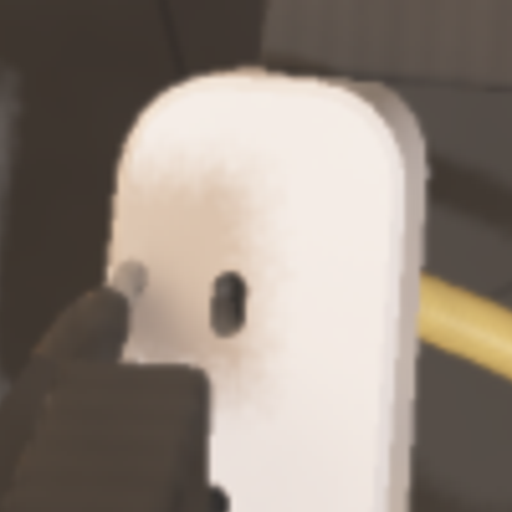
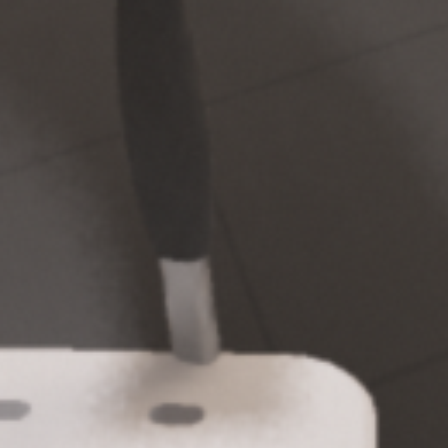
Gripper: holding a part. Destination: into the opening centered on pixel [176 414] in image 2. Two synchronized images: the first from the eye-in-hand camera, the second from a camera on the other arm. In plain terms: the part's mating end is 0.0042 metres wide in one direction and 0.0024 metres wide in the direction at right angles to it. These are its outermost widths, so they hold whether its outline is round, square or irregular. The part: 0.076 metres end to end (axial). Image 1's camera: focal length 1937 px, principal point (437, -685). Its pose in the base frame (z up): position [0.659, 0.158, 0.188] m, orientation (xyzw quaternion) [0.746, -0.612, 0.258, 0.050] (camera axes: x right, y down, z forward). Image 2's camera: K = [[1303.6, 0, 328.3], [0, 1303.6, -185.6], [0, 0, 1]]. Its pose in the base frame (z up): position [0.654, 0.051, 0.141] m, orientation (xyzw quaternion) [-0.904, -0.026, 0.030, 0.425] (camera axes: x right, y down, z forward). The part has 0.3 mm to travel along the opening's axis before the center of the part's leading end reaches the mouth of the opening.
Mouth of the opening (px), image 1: (228, 304)
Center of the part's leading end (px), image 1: (125, 287)
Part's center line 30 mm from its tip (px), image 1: (39, 420)
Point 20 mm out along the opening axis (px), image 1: (175, 351)
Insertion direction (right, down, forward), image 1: [0.07, 0.33, 0.94]
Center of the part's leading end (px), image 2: (196, 355)
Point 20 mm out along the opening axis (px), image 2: (174, 171)
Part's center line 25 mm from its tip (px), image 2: (159, 77)
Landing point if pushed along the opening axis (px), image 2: (196, 358)
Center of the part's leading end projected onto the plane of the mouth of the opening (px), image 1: (126, 287)
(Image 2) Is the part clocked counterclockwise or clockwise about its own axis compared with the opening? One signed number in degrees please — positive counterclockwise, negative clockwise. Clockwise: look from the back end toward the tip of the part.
-24
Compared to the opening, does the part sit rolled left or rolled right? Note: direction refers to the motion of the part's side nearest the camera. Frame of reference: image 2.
Left
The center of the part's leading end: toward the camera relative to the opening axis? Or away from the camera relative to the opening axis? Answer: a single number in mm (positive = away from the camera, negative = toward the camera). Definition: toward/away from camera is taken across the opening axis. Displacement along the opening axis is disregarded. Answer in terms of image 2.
+7.5
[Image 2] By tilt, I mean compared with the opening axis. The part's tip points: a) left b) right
b
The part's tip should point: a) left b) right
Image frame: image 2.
a
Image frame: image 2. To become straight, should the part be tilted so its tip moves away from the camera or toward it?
It should be tilted so its tip moves toward the camera.
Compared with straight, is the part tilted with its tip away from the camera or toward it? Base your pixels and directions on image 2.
It's tilted with its tip away from the camera.
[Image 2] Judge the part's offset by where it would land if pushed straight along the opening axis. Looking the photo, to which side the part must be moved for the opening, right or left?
Left
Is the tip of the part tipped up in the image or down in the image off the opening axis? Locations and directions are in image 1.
Up
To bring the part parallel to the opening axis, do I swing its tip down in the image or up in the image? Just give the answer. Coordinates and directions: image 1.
Down
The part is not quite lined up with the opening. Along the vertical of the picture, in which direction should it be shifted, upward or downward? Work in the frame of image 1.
Downward
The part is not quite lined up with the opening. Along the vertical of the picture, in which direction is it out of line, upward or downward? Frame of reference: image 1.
Upward
